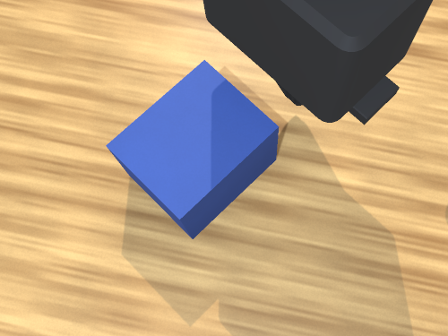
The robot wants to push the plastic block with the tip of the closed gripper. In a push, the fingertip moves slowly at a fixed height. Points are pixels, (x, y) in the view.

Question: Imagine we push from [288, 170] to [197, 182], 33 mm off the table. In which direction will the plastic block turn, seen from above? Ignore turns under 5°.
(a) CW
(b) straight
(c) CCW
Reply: a
